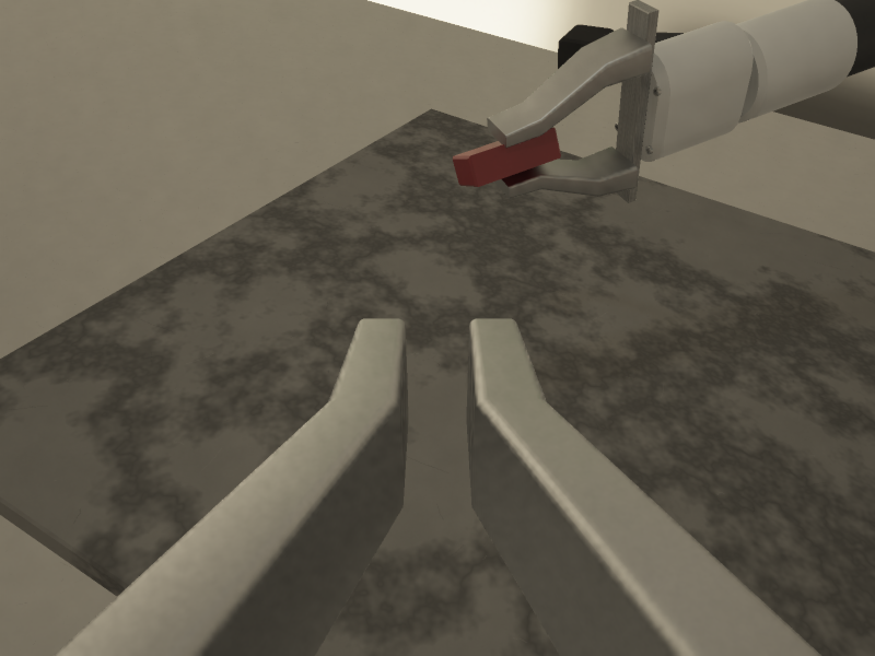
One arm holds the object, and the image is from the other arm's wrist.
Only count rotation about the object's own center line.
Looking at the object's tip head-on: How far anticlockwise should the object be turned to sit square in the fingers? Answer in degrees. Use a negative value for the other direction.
-27
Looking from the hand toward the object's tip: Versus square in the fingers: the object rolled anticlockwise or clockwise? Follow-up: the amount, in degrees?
clockwise, 27 deg
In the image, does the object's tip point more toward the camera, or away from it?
toward
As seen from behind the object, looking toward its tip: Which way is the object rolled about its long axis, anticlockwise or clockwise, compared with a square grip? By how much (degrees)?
clockwise, 27 deg
